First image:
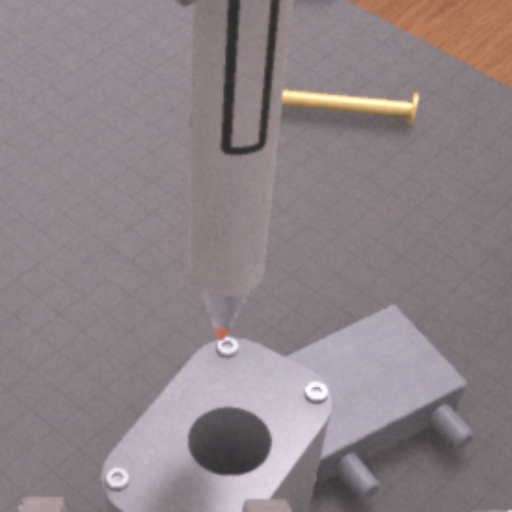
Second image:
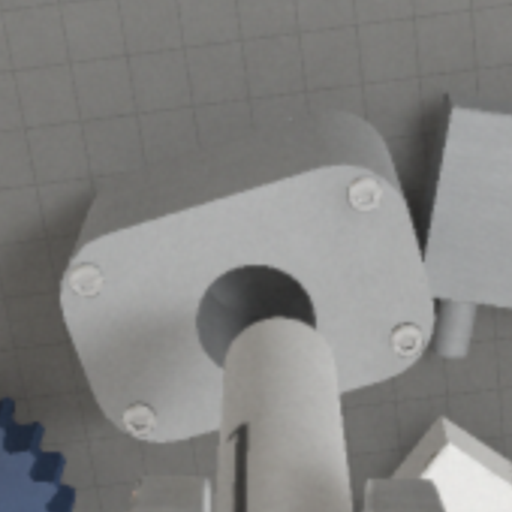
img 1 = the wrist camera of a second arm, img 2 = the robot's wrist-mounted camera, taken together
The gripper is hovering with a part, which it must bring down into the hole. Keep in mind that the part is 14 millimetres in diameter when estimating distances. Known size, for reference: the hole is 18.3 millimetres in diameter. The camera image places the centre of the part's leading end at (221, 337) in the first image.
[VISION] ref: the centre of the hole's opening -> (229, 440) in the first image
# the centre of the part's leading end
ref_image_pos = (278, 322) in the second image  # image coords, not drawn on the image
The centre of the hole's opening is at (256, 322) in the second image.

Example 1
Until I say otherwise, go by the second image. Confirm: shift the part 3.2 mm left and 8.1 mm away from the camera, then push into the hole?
Yes. It's already straight, so go ahead.
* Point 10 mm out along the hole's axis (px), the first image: (231, 413)
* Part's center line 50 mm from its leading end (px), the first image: (234, 126)
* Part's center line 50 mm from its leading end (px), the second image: (282, 469)
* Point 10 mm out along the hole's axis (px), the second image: (255, 344)
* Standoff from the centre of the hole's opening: 24.1 mm
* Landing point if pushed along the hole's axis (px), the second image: (276, 271)
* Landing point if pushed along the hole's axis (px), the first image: (216, 410)
